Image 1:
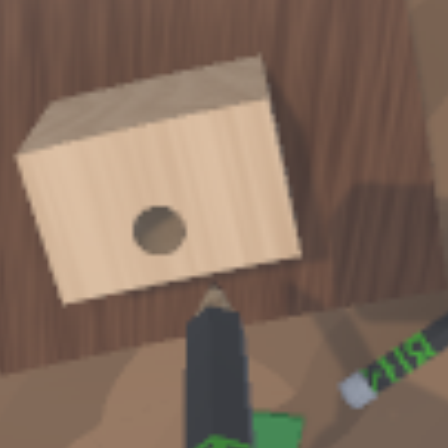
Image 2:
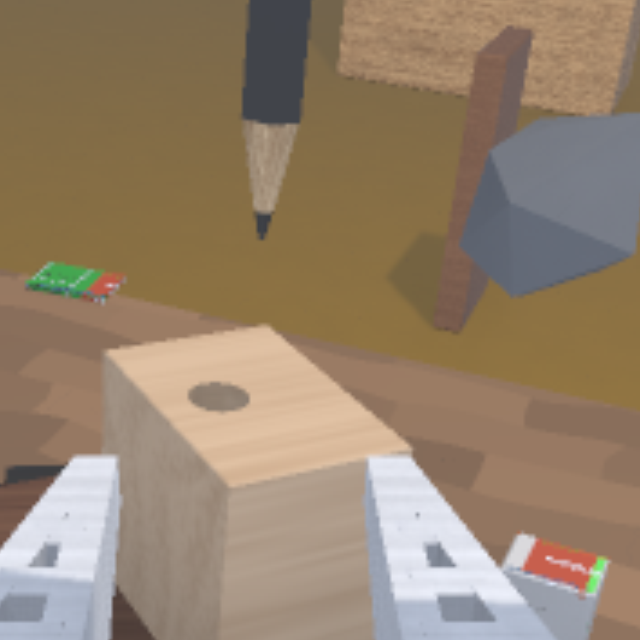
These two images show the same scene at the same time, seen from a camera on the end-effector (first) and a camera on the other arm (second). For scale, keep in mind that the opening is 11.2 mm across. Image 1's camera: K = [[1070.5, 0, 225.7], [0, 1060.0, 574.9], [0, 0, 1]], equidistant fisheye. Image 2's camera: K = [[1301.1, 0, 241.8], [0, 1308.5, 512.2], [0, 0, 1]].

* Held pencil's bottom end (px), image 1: (214, 285)
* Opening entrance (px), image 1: (158, 231)
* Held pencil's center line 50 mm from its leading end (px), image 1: (219, 428)
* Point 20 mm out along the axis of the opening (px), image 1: (153, 266)
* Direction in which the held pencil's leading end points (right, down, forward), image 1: [-0.02, -0.63, 0.77]
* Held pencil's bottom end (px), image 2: (261, 238)
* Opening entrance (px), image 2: (218, 396)
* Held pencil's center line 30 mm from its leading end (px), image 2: (277, 42)
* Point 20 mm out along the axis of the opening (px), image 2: (225, 291)
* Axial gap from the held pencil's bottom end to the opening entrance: 33.9 mm
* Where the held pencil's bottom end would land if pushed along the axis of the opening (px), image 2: (246, 428)
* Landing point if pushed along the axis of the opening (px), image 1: (215, 222)
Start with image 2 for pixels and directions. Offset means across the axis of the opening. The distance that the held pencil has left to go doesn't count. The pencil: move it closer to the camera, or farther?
Farther
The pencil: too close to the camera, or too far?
Too close
